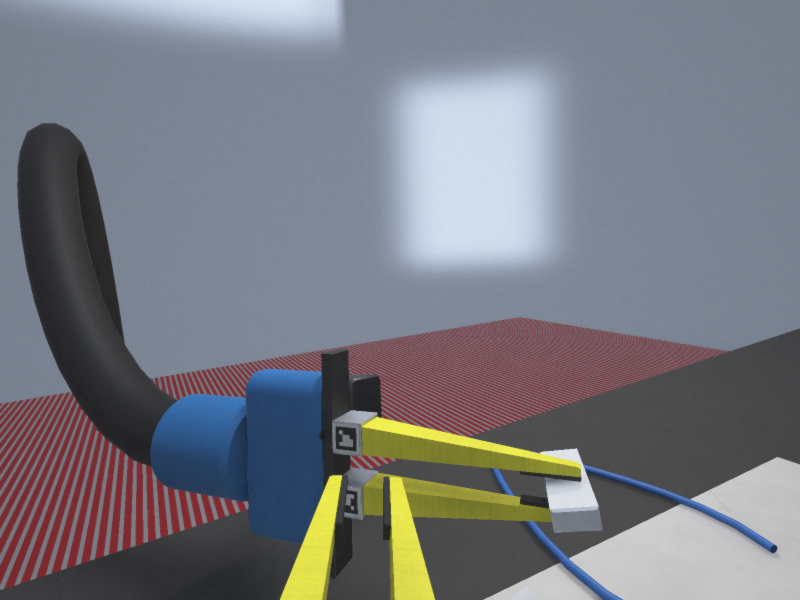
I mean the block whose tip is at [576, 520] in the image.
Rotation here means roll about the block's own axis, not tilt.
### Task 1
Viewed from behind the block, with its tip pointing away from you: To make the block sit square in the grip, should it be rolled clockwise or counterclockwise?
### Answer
Counterclockwise
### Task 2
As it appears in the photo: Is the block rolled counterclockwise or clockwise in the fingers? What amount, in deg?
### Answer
Counterclockwise, 10 degrees
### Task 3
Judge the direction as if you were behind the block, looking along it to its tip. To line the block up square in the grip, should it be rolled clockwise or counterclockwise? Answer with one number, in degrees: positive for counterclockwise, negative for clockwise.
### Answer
+10
